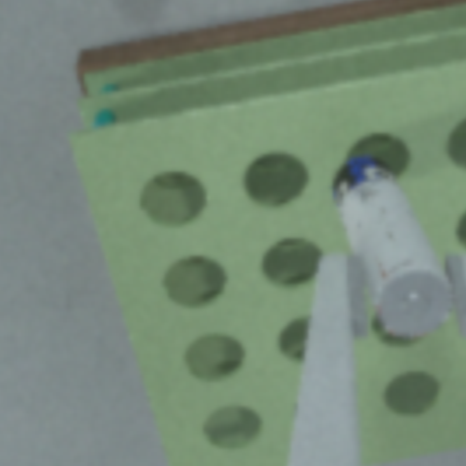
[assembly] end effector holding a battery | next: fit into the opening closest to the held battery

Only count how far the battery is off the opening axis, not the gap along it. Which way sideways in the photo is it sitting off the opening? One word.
left
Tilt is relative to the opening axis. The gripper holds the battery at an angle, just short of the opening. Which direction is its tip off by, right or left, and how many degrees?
Left, 4 degrees
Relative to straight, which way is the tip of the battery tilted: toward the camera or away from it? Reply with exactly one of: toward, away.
away
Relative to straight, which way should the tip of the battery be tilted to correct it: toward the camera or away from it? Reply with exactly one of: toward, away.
toward
